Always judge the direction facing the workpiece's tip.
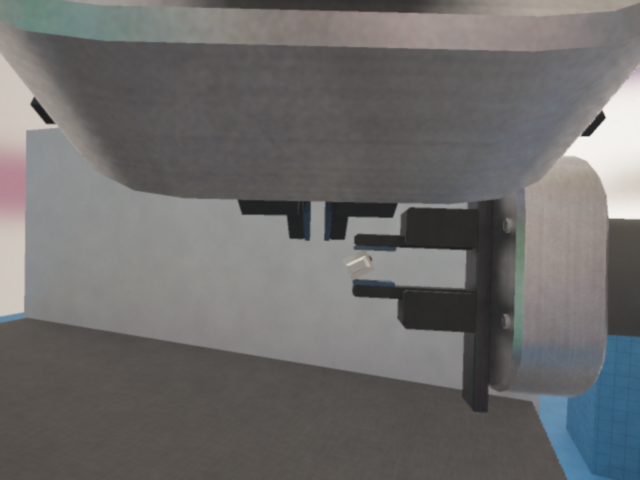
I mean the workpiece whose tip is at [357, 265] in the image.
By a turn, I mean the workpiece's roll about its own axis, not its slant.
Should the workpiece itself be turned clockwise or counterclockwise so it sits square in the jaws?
Clockwise
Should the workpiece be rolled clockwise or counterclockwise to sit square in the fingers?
Clockwise
